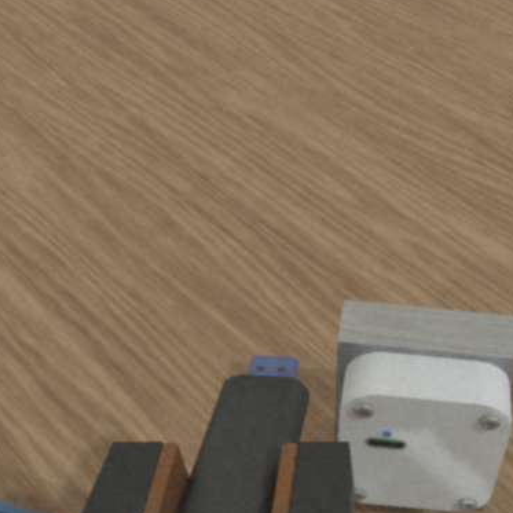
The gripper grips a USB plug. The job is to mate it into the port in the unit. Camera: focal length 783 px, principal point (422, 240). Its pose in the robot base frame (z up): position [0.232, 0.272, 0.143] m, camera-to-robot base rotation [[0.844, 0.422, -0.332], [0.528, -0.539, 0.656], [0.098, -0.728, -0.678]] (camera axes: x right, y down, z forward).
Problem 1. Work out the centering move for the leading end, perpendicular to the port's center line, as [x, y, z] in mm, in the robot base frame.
[18.6, 10.6, -51.4]

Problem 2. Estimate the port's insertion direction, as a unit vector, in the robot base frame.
[-0.49, 0.87, 0.00]

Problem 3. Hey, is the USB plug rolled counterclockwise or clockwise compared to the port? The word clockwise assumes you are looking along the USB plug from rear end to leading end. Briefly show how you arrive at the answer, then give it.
Across its leading end, its midline runs from (253, 359) to (299, 361)
Matched to the port, that would run from (252, 357) to (299, 363)
So it's rolled about 6° counterclockwise
=> counterclockwise

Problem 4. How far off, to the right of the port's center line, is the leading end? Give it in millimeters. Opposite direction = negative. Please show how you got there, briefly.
Leading end at (276, 360), port at (385, 443)
Gap along the axis ≈ 18.1 mm
Pushed straight in, it lands at (292, 286)
Its miss has a component of 113.3 px left
Scale that way ≈ 4.64 px/mm
Offset = 113.3 / 4.64 = 24.4 mm
=> -24.4

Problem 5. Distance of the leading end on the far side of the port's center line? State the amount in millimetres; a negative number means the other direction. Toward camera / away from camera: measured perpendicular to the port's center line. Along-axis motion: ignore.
-50.1

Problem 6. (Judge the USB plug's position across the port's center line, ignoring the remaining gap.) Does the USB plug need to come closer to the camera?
No.

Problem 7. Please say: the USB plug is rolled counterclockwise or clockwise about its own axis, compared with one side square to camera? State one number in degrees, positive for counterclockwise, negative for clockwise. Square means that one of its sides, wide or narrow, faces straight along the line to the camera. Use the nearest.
18

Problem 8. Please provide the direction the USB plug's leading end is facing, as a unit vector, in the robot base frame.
[-0.46, 0.88, -0.09]

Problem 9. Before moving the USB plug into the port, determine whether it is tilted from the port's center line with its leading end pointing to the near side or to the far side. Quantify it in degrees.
5° to the far side

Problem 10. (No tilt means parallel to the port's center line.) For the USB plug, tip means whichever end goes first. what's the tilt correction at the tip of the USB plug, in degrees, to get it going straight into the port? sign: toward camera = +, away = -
+5°

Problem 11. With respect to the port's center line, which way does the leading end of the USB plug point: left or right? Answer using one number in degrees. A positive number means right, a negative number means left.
2

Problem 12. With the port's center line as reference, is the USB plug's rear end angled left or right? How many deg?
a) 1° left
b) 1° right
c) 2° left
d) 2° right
c
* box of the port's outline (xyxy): [367, 438, 404, 448]
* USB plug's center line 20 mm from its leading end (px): (248, 453)
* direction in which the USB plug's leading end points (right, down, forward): [0.07, -0.60, 0.79]
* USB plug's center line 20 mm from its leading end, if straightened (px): (253, 460)
